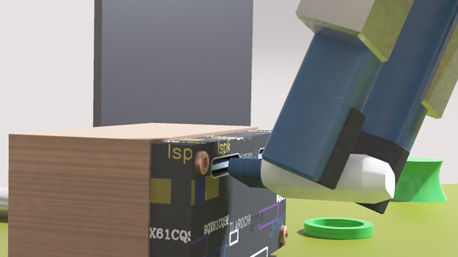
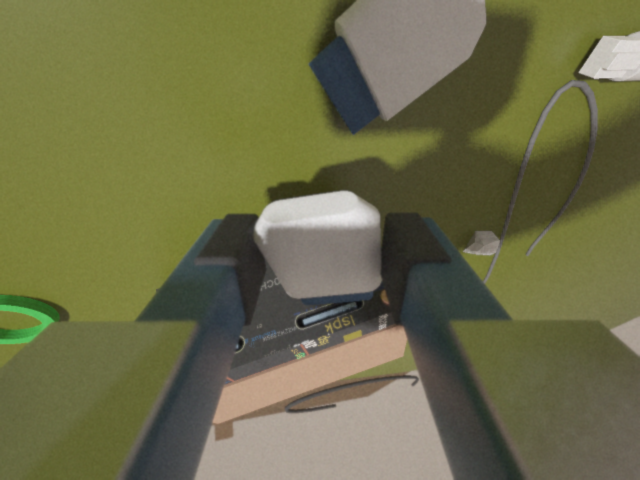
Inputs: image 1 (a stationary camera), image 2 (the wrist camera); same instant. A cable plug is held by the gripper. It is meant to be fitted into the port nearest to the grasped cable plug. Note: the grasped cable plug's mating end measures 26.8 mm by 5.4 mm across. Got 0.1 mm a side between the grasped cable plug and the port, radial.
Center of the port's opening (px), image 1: (226, 165)
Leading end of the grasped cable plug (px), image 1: (240, 173)
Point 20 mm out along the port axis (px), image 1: (285, 168)
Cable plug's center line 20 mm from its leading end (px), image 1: (302, 176)
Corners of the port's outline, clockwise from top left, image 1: (211, 159), (239, 153), (239, 170), (211, 177)
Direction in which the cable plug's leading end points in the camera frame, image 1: [-0.95, -0.03, 0.32]
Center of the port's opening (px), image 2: (329, 311)
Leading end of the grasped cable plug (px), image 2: (336, 296)
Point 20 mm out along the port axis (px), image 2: (320, 286)
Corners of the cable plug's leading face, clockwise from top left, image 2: (302, 293), (371, 286), (373, 299), (301, 306)
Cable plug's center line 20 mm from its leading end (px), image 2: (327, 267)
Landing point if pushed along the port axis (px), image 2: (338, 304)
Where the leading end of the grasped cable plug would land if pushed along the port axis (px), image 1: (221, 172)
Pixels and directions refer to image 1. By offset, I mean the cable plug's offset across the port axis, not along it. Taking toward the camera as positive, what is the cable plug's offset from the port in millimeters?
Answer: 4.2 mm
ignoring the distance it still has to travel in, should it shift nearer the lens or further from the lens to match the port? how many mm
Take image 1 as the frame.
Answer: further from the lens, 4.2 mm
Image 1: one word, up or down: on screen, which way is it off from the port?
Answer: down
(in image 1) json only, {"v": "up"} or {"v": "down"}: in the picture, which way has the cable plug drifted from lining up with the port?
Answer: {"v": "down"}
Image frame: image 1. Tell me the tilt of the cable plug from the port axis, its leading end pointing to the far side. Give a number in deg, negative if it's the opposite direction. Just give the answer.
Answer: -1
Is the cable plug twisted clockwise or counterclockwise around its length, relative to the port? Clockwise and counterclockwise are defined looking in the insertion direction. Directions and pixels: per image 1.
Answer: Clockwise
